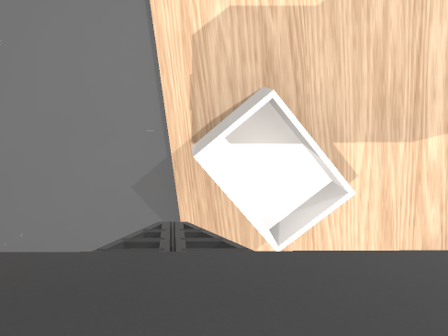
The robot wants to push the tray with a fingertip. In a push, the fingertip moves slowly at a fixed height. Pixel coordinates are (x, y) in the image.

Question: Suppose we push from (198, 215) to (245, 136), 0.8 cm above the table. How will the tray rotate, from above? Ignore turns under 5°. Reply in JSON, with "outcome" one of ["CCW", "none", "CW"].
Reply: {"outcome": "CW"}
